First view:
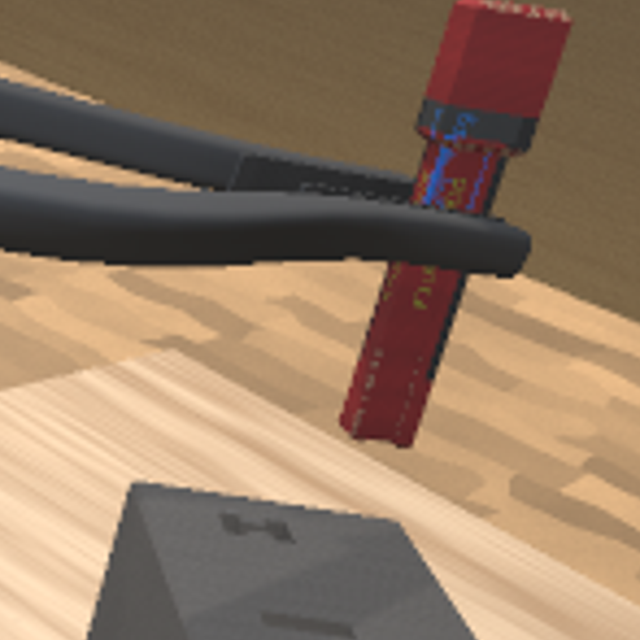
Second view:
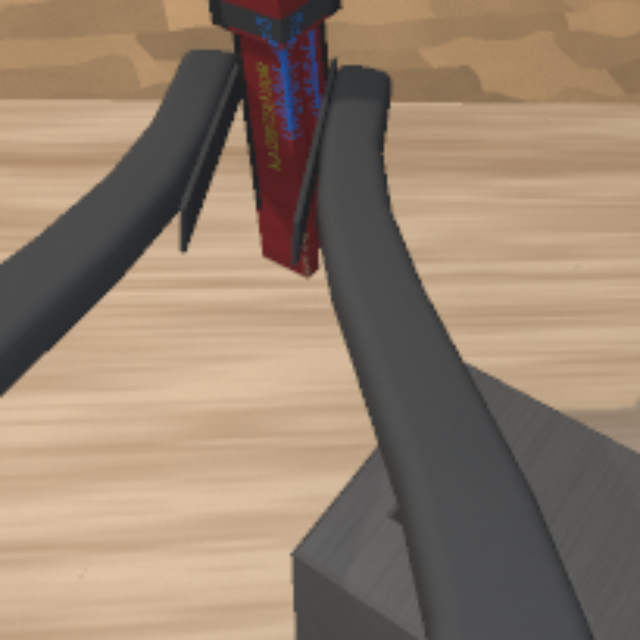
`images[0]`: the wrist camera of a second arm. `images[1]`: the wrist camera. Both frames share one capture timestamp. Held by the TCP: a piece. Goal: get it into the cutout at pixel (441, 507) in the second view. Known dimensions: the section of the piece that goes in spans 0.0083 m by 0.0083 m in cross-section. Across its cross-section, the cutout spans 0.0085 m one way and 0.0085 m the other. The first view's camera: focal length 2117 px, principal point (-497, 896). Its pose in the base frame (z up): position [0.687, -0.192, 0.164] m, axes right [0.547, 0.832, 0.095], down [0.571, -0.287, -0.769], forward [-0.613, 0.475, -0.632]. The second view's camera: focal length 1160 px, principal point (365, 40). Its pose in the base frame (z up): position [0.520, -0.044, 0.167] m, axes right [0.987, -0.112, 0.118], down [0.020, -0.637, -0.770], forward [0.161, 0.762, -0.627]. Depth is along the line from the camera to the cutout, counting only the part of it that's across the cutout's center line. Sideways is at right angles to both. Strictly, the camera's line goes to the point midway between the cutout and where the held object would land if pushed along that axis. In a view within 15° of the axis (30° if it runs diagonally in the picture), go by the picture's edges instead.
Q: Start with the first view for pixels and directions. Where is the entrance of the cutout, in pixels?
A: (257, 525)

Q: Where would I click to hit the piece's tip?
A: (373, 438)

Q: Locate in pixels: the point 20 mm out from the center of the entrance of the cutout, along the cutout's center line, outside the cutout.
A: (307, 367)

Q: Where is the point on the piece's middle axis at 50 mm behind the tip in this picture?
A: (499, 51)

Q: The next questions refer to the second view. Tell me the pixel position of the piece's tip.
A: (304, 254)

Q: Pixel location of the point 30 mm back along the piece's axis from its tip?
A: (284, 77)

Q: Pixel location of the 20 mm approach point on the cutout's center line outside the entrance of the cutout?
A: (449, 395)

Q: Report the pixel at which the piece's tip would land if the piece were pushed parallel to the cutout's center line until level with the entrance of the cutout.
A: (304, 266)

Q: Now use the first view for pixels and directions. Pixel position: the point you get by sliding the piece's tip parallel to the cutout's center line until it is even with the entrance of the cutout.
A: (367, 456)

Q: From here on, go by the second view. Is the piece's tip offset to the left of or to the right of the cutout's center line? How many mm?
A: left, 17.7 mm

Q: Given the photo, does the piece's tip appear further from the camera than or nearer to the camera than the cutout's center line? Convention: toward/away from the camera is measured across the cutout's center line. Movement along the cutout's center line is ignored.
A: further

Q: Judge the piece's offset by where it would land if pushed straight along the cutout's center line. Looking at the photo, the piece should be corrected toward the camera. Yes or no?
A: Yes

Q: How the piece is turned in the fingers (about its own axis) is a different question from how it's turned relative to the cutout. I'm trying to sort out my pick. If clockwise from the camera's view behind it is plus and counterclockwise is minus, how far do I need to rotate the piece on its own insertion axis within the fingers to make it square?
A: -31°

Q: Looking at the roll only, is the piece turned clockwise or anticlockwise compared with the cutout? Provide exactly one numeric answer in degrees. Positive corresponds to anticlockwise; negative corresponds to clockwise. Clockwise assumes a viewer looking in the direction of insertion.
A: -2

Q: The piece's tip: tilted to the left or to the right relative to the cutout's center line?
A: right

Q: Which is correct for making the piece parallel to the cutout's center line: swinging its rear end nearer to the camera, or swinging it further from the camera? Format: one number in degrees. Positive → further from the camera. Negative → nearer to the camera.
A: -3
